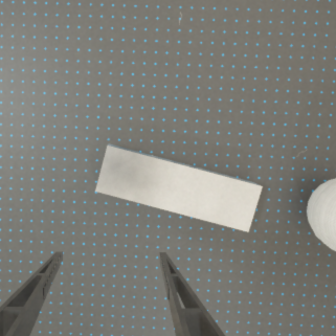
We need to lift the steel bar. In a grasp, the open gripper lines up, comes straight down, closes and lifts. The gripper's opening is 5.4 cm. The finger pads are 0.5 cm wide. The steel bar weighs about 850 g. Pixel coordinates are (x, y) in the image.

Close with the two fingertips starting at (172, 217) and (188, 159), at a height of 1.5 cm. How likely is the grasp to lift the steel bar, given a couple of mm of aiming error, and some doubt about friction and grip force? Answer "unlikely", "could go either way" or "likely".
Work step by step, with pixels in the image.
Way in: clear.
The fingers overlap it by 0.3 cm from their tips.
Width at the pads: 4.2 cm
Once gripped, the pads press on it head-on.
Weight: about 850 g
Center of mass: (176, 186), 0.3 cm horizontally from the middle of where it's gripped
The pads can hold that.
Answer: likely
